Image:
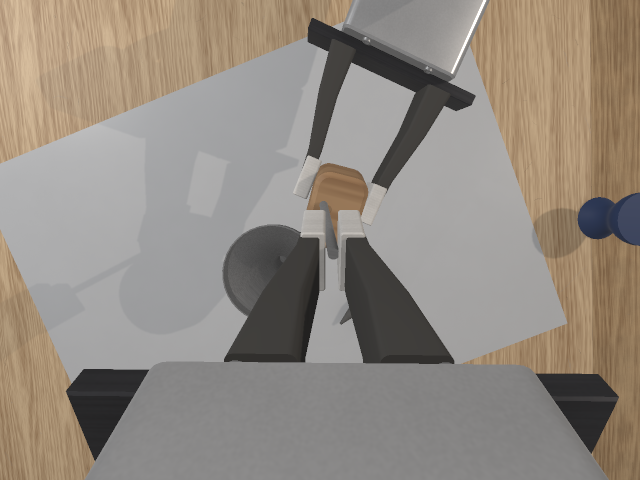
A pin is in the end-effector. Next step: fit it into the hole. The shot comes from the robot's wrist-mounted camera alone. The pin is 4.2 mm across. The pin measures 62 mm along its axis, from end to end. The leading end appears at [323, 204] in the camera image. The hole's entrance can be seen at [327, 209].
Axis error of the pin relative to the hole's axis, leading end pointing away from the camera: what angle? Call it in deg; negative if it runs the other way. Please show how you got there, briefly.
If it were straight, the pin would be seen about 17° from end-on
It's seen about 16° from end-on
Its back end leans 17 - 16 = 1° nearer to the camera, so its leading end points further from the camera
Answer: 1
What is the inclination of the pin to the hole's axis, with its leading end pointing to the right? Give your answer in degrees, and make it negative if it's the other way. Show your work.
Leading end at [323, 204]
50 mm back along its center line: [331, 241]
If it were straight, that would be at [323, 244]
The difference has a component of 7.5 px to the right
At about 2.62 px/mm, that's 7.5 / 2.62 = 2.9 mm
Its back end leans asin(2.9 / 50) = 3° that way, so its leading end points to the left
Answer: -3
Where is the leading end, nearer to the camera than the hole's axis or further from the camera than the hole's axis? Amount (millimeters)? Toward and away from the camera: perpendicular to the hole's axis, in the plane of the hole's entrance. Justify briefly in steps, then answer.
Leading end at [323, 204], hole at [327, 209]
Gap along the axis ≈ 1.8 mm
Pushed straight in, it lands at [323, 203]
Its miss has a component of 5.7 px nearer to the camera
Scale that way ≈ 1.85 px/mm
Offset = 5.7 / 1.85 = 3.1 mm
Answer: nearer, 3.1 mm
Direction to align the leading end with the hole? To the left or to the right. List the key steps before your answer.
Leading end at [323, 204], hole at [327, 209]
Gap along the axis ≈ 1.8 mm
Pushed straight in, it lands at [323, 203]
Its miss has a component of 3.6 px to the left
Scale that way ≈ 1.94 px/mm
Offset = 3.6 / 1.94 = 1.9 mm
Answer: right
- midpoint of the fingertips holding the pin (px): [331, 236]
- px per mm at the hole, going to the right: 1.9
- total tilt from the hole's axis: 4°
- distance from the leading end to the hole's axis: 3.6 mm
